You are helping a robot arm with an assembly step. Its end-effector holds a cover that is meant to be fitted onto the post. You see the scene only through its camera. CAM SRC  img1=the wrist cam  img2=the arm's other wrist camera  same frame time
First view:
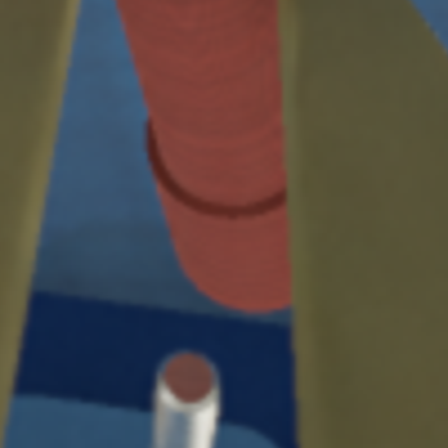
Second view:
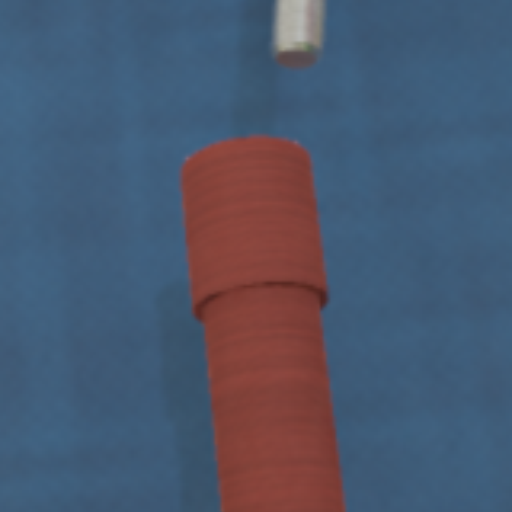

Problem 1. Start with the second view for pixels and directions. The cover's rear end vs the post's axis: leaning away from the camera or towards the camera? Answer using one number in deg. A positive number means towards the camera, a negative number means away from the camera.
2.6
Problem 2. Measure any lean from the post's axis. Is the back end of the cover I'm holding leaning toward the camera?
Yes.
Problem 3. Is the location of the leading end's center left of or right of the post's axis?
left
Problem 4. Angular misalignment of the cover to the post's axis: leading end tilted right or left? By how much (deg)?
left, 10.4°
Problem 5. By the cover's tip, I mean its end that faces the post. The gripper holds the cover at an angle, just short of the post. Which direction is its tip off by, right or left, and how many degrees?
Left, 10.4 degrees
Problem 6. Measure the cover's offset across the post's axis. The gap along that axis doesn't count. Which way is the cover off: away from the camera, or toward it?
away
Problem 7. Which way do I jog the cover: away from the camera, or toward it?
toward
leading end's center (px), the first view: [256, 230]
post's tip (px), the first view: [188, 378]
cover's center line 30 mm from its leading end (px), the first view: [210, 36]
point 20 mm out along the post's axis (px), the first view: [201, 262]
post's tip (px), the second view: [296, 59]
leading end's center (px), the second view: [244, 165]
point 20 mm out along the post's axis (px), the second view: [281, 245]
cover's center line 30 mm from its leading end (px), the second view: [275, 438]
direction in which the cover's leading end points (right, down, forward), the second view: [-0.07, -0.94, 0.33]
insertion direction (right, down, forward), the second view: [0.11, -0.96, 0.27]
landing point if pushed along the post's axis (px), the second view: [250, 100]
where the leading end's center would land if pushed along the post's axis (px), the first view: [249, 274]
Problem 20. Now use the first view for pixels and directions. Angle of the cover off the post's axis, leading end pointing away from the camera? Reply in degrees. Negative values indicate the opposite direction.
3.0
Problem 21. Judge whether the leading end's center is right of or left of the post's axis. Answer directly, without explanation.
right
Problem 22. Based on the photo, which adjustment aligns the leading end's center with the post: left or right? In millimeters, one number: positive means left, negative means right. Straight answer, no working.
4
